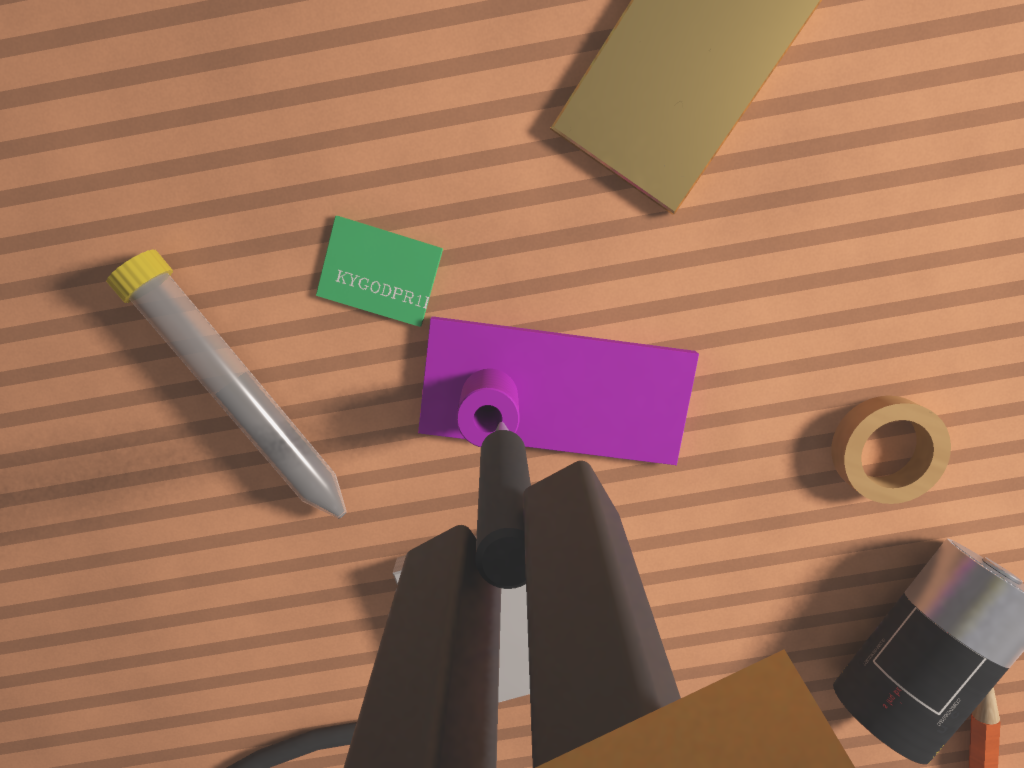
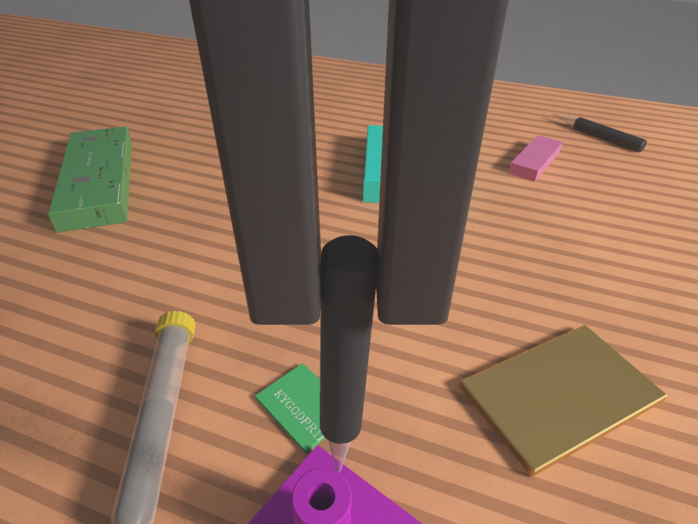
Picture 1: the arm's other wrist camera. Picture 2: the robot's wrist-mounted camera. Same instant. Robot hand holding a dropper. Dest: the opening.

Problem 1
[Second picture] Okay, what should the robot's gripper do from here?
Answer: Move the dropper 4.6 mm left. Then guide it straight in.
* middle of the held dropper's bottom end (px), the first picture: [501, 424]
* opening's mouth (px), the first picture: [487, 418]
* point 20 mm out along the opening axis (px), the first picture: [486, 442]
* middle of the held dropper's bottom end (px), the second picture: [337, 470]
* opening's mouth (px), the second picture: [321, 496]
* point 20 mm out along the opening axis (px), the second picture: [319, 460]
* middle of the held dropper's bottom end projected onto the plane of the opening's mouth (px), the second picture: [337, 494]
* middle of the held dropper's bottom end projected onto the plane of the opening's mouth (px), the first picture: [501, 409]
